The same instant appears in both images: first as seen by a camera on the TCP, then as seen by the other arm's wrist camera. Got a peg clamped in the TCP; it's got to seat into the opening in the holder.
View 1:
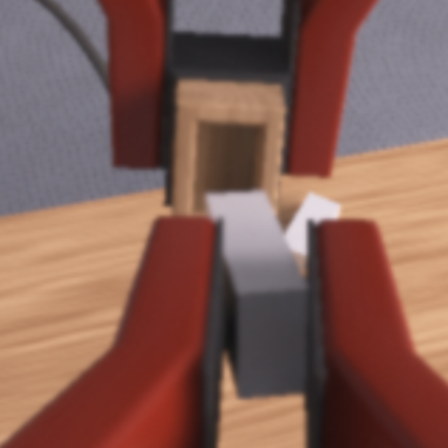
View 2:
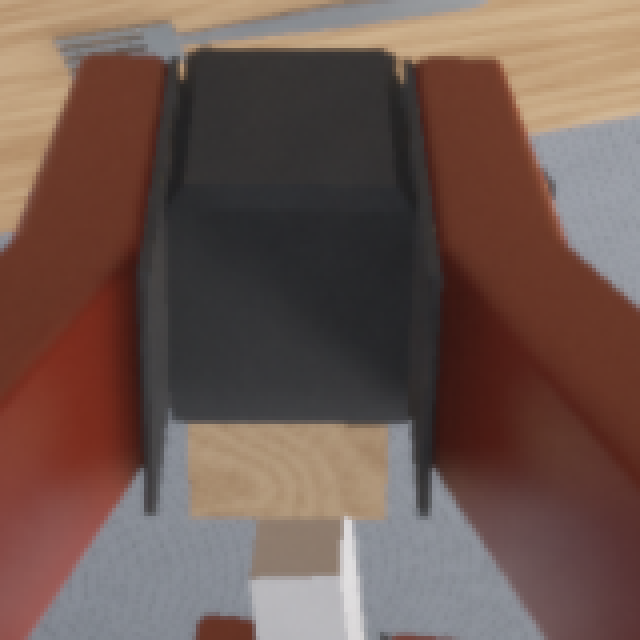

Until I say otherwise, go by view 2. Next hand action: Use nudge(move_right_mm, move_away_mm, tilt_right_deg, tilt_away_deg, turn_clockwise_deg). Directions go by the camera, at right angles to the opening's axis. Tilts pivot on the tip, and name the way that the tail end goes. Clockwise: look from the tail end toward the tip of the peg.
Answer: nudge(-1.3, -4.1, -6, 5, 3)

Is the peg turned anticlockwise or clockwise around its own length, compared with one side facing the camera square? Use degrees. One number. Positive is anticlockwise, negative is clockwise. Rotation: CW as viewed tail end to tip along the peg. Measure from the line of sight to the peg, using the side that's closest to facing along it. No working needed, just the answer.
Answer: 8

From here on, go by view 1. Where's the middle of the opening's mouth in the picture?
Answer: [226, 170]

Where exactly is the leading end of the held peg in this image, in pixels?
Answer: [235, 237]

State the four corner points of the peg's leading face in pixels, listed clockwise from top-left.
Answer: [205, 194], [264, 191], [263, 279], [206, 283]

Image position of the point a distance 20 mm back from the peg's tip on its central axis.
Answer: [255, 294]

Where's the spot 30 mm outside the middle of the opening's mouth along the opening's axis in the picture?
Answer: [231, 258]

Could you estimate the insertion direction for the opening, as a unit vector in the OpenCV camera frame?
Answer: [-0.05, -0.31, 0.95]

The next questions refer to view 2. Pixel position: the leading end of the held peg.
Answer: [299, 525]

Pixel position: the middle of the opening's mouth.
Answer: [288, 429]

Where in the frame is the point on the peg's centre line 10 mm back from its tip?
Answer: [309, 605]

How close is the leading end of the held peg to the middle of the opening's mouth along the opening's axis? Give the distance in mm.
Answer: 16.0 mm

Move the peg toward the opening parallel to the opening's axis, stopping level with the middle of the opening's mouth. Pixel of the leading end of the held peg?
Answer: [301, 400]

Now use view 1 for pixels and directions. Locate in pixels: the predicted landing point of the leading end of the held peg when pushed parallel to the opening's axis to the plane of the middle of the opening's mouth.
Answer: [232, 193]

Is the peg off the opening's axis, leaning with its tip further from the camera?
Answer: yes
